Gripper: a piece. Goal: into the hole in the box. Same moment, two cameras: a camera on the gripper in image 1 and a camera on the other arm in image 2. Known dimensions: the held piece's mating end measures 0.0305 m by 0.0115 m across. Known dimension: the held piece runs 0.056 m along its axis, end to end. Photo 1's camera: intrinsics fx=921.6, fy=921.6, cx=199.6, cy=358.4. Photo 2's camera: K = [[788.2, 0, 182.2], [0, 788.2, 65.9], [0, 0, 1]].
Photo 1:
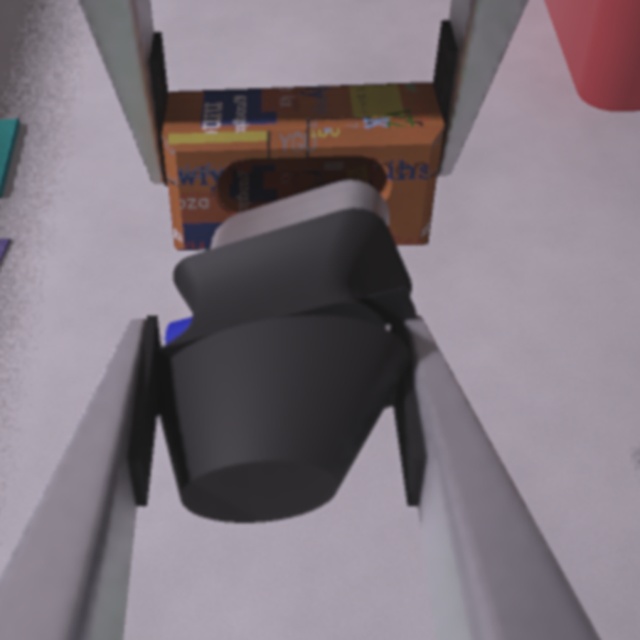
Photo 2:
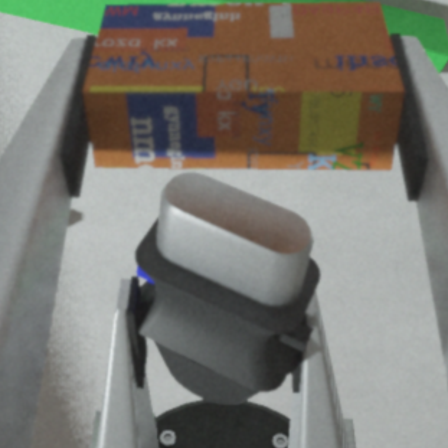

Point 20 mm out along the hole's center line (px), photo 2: (241, 215)
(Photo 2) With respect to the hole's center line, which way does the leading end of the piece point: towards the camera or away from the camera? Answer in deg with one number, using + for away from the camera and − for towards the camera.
-1
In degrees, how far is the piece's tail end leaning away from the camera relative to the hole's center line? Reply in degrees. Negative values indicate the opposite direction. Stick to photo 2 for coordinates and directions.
1
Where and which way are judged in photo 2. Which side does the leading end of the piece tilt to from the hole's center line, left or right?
Right
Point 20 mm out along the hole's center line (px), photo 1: (305, 254)
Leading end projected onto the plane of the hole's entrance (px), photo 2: (236, 148)
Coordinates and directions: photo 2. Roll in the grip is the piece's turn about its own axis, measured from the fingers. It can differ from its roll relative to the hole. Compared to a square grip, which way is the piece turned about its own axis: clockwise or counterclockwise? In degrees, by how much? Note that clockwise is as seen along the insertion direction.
Counterclockwise, 23°
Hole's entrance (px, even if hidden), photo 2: (241, 137)
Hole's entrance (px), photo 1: (301, 187)
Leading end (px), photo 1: (299, 224)
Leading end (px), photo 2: (236, 211)
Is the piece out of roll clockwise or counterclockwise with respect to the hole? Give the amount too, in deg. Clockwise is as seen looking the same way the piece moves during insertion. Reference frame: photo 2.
Counterclockwise, 23°
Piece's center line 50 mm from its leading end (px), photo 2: (210, 359)
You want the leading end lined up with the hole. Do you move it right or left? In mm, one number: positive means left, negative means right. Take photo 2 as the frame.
-1.0
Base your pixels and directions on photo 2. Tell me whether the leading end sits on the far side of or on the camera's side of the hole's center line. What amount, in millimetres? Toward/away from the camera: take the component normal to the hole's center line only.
Camera's side, 3.0 mm
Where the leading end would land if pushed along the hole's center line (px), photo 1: (296, 173)
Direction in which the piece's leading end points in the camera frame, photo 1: [0.17, -0.70, 0.70]
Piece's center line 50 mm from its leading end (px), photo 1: (262, 454)
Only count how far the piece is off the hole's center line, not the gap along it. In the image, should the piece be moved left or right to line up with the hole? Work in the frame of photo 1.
Right
